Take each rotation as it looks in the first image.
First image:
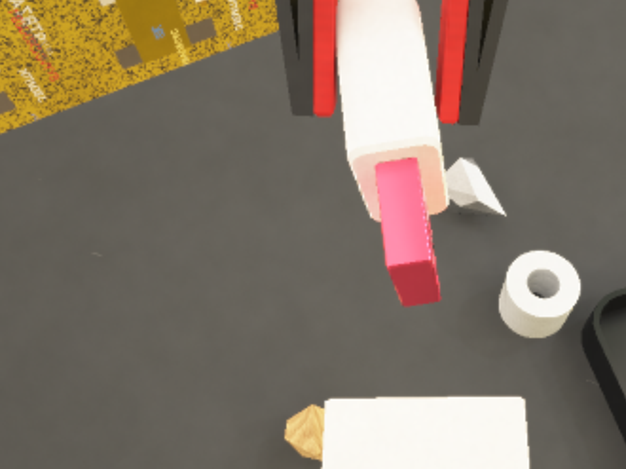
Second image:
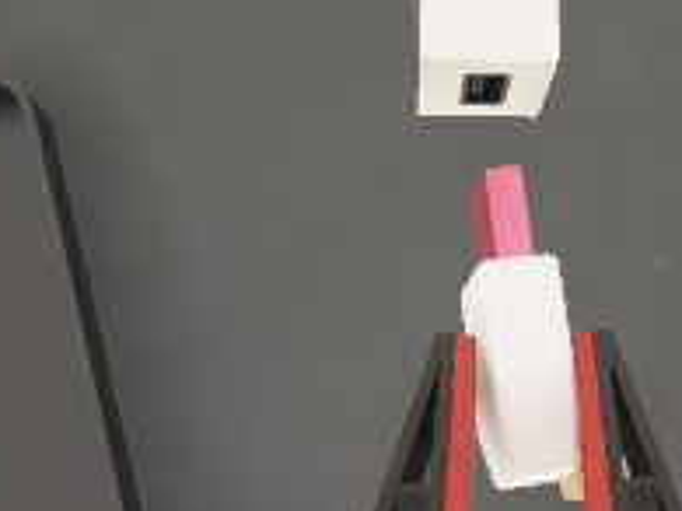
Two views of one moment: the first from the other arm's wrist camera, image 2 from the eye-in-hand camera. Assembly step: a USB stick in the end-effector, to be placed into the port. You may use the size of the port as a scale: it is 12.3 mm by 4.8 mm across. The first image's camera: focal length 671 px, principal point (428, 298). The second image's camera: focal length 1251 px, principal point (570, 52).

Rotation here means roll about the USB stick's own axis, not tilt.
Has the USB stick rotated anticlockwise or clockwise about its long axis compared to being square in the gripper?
Anticlockwise
